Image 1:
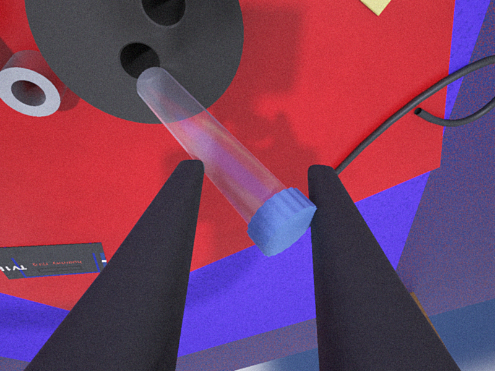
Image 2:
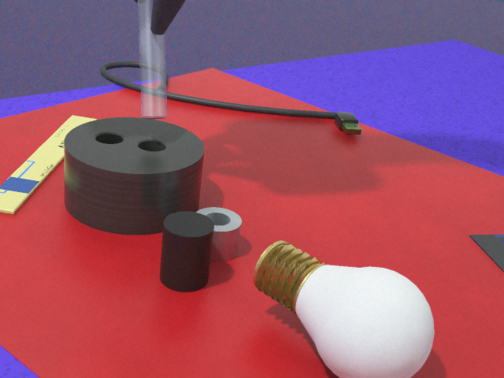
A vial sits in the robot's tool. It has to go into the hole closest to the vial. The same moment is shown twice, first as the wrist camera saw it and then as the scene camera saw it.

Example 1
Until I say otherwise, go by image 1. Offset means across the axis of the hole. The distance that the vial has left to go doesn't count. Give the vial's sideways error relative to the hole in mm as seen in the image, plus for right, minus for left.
+5.4 mm
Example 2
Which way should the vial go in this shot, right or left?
It should go left.
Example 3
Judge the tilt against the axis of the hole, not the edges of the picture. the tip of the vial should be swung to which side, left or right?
right
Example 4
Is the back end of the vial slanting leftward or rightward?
It slants rightward.
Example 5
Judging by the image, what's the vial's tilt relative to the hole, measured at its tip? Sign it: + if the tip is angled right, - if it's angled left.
-24.9°
